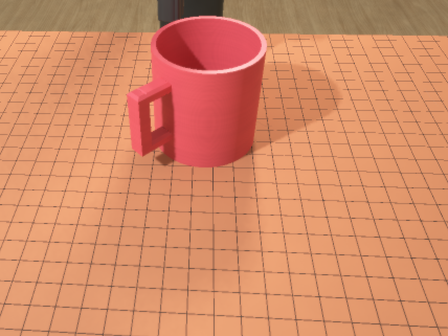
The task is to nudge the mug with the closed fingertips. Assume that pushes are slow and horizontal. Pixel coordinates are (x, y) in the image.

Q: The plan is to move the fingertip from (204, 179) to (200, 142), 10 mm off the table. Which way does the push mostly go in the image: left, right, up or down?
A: up

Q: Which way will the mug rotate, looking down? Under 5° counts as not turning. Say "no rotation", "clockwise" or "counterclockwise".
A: no rotation
